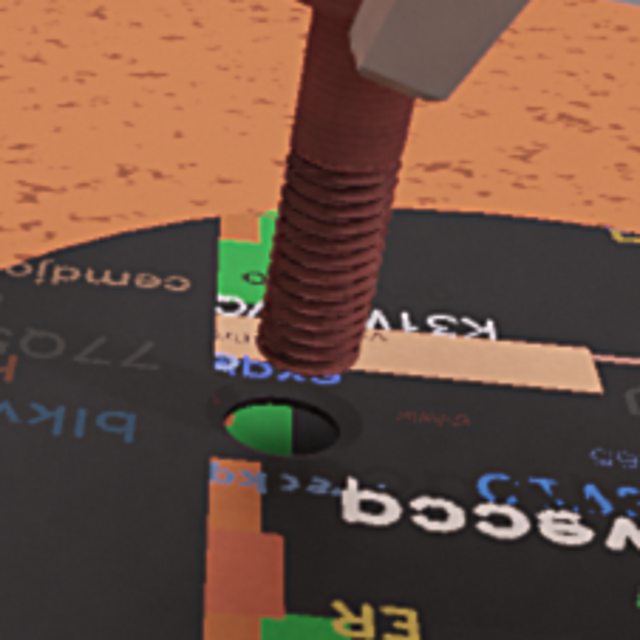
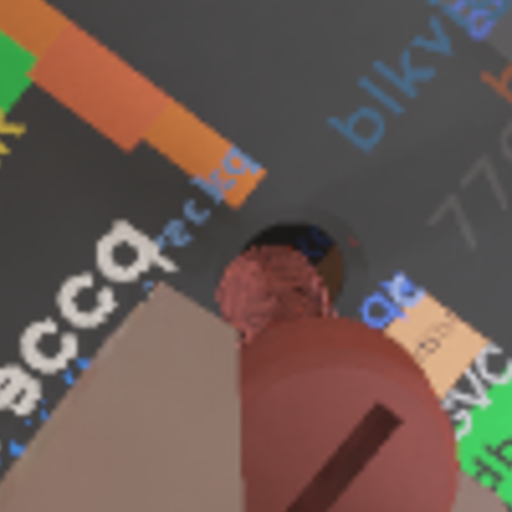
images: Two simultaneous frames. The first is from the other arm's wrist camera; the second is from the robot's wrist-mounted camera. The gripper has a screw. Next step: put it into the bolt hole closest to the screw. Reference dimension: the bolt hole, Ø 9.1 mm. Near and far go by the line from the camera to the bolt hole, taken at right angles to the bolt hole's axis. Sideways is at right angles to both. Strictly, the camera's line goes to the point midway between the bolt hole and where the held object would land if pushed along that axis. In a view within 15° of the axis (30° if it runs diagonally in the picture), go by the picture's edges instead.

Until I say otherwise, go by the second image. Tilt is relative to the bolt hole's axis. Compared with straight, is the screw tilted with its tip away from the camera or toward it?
It's tilted with its tip away from the camera.
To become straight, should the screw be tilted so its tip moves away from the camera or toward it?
It should be tilted so its tip moves toward the camera.
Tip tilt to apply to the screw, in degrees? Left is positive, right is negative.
+2.7°
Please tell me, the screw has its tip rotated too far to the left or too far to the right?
Too far to the right.
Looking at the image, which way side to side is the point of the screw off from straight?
Right
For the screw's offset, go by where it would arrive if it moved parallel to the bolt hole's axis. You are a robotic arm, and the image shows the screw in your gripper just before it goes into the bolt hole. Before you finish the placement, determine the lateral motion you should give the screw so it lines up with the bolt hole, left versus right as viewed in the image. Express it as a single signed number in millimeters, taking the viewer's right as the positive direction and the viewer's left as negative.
+2.0 mm
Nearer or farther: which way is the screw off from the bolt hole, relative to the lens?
Nearer
